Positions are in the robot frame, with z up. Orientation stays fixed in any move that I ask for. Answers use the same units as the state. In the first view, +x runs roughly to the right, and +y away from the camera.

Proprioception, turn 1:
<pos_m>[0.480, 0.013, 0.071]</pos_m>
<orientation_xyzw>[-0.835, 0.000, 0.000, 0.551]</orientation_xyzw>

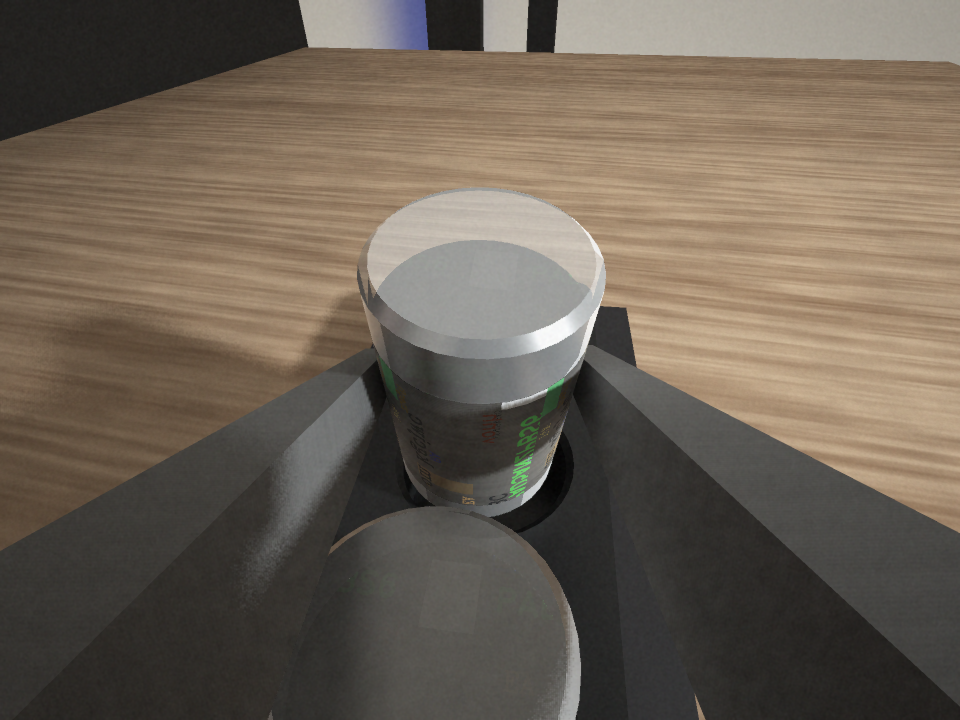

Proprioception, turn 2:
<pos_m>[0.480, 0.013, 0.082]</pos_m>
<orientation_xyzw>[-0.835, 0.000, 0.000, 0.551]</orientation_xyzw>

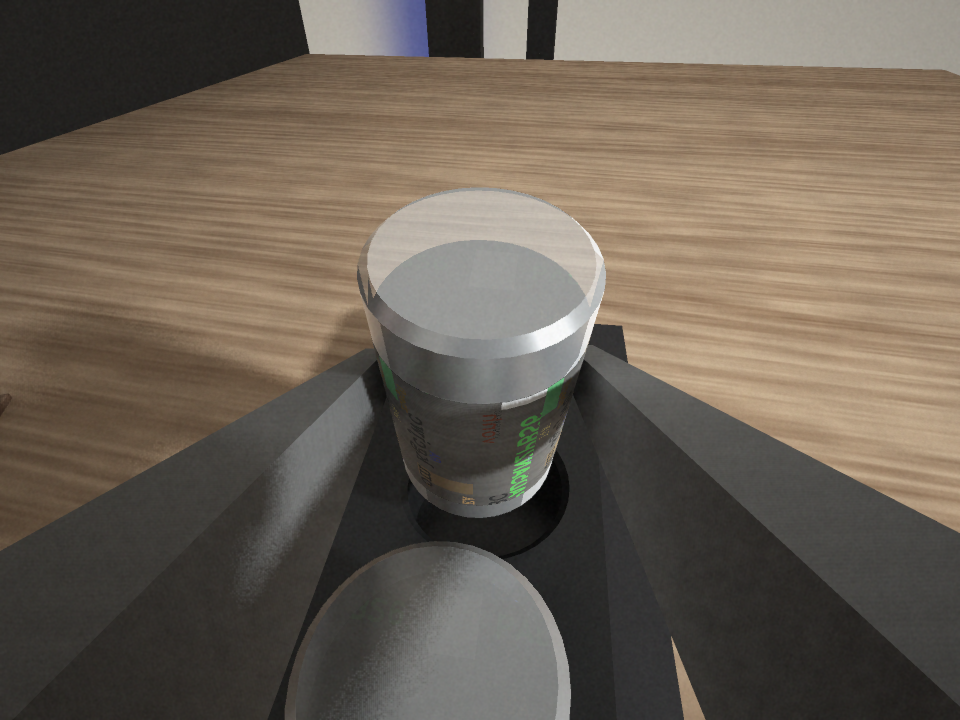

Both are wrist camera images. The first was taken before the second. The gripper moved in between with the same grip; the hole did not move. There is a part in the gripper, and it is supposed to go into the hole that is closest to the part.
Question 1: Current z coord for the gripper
0.082 m
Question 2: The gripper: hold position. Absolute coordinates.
[0.480, 0.013, 0.082]
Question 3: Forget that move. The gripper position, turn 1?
[0.480, 0.013, 0.071]
